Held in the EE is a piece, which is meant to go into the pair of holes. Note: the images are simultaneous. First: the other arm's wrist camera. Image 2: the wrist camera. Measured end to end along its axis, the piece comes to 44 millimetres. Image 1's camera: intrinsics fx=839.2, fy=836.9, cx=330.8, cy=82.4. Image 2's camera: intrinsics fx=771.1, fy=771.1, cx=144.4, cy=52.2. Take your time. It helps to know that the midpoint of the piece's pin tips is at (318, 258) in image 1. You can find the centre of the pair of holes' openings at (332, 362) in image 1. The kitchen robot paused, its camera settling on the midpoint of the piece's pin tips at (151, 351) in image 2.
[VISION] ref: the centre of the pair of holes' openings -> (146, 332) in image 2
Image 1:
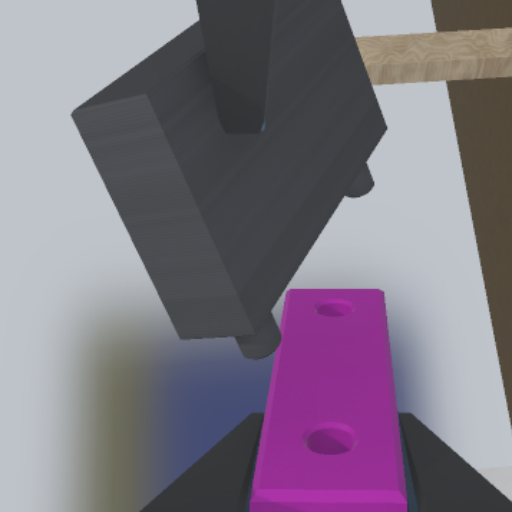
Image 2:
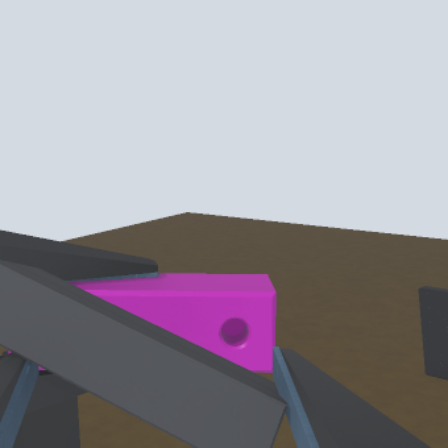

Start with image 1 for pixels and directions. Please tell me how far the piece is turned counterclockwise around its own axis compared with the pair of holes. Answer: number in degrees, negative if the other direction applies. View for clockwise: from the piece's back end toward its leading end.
-22
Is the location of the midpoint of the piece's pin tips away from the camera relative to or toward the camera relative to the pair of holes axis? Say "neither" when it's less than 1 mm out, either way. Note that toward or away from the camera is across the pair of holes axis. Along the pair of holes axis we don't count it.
away
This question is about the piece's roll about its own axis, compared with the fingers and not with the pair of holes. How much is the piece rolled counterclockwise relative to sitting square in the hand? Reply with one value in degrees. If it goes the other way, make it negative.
-24
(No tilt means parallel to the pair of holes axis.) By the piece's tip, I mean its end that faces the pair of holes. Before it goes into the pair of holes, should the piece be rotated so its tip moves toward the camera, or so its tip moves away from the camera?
It should be rotated so its tip moves toward the camera.
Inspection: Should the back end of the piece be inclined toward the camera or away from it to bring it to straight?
The back end should be inclined 9° away from the camera.
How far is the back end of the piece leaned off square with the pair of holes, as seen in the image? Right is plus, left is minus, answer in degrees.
-20°
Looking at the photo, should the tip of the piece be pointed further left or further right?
It should be pointed further left.
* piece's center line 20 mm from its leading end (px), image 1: (276, 156)
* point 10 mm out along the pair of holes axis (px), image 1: (332, 307)
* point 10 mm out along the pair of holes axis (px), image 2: (146, 348)
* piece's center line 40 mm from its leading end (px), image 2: (116, 359)
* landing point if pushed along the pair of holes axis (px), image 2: (151, 322)
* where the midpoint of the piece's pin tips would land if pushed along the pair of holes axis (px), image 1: (318, 359)
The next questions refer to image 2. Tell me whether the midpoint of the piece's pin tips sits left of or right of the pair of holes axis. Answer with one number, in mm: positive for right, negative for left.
1.2
